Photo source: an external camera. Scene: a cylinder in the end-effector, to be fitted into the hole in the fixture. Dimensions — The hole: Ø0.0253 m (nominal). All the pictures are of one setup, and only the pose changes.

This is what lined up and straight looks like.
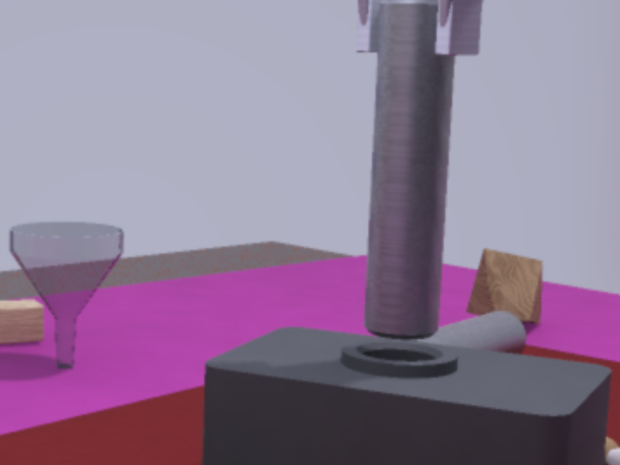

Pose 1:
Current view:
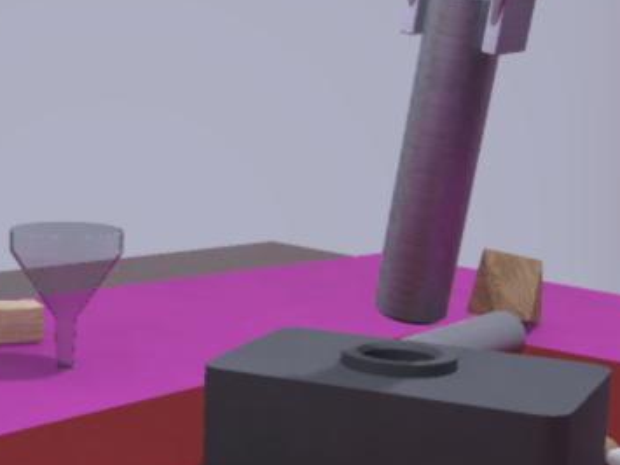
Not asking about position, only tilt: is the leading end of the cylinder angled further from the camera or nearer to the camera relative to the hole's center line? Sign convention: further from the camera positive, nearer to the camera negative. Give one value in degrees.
9
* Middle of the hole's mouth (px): (399, 351)
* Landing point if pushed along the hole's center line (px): (406, 349)

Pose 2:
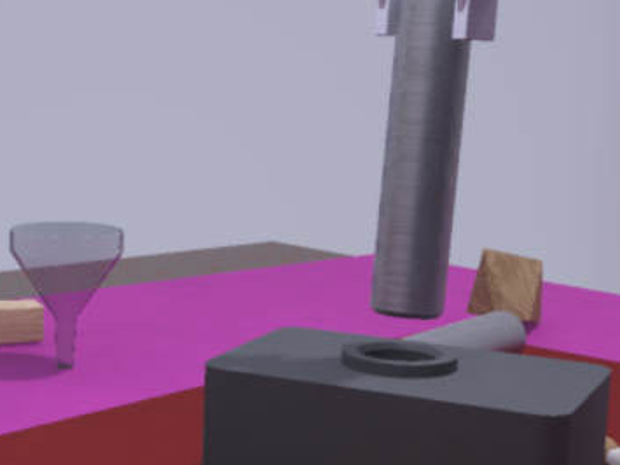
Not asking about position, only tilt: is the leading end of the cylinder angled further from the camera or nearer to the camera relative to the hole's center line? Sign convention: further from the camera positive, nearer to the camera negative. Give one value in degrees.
-4
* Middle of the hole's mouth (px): (399, 351)
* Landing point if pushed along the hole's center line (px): (404, 348)

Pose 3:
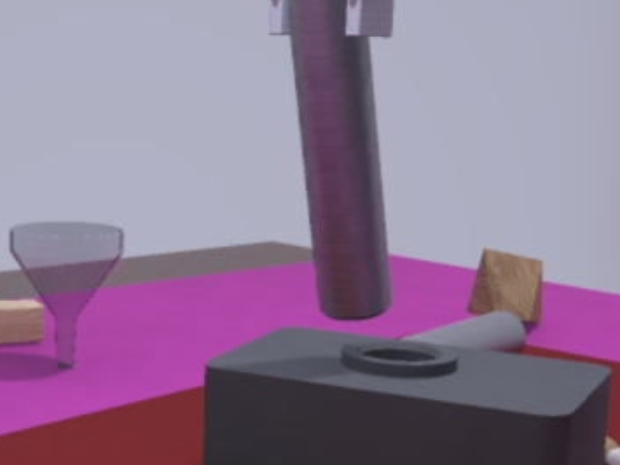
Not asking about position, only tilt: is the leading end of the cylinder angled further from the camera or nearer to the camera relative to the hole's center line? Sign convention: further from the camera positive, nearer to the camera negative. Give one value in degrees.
9
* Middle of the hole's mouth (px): (399, 351)
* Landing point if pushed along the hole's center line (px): (353, 349)

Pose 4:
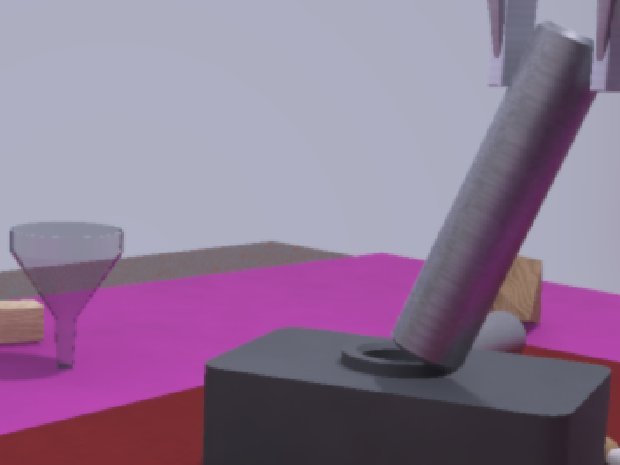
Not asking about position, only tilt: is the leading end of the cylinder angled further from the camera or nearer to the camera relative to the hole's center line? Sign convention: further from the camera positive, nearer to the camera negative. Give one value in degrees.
4
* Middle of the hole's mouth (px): (399, 351)
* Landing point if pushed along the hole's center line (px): (423, 366)

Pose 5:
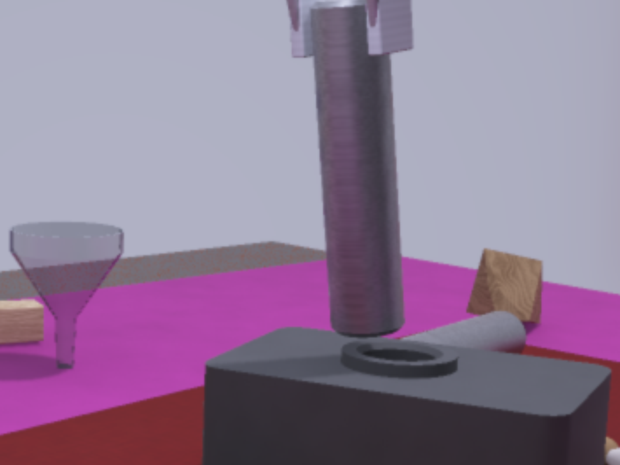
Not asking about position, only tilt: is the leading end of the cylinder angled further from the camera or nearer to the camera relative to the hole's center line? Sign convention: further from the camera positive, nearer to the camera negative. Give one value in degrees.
3
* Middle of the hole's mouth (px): (399, 351)
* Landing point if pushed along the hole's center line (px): (367, 348)

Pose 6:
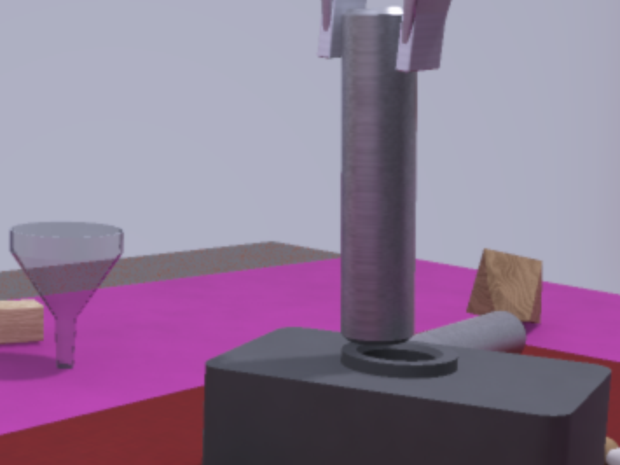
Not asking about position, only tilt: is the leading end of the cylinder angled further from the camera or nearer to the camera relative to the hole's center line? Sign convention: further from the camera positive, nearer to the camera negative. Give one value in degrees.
1
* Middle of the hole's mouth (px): (399, 351)
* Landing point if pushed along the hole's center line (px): (376, 347)

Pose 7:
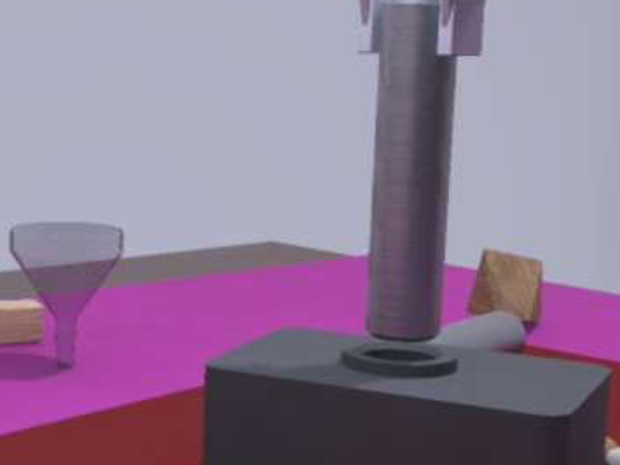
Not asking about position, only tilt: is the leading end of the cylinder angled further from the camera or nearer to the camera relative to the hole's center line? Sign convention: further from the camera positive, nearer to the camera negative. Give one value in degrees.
0
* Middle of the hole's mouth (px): (399, 351)
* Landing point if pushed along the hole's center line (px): (401, 354)
